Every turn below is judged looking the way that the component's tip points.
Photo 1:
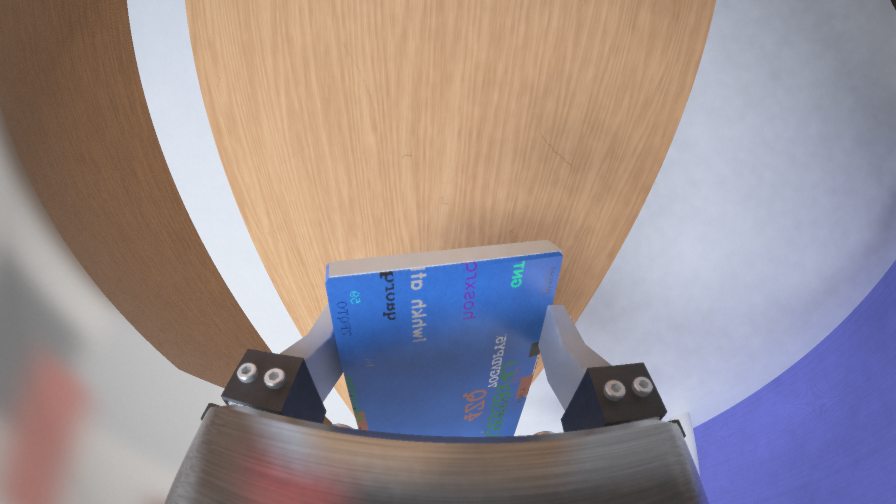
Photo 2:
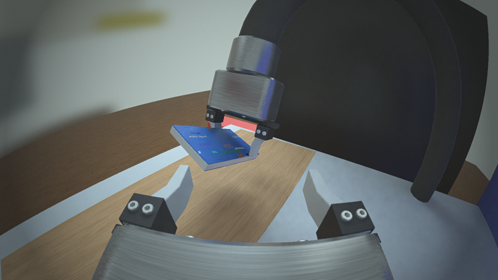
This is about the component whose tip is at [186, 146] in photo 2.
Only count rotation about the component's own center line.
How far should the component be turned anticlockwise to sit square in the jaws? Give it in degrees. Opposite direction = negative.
-19

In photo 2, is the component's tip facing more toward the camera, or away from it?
toward
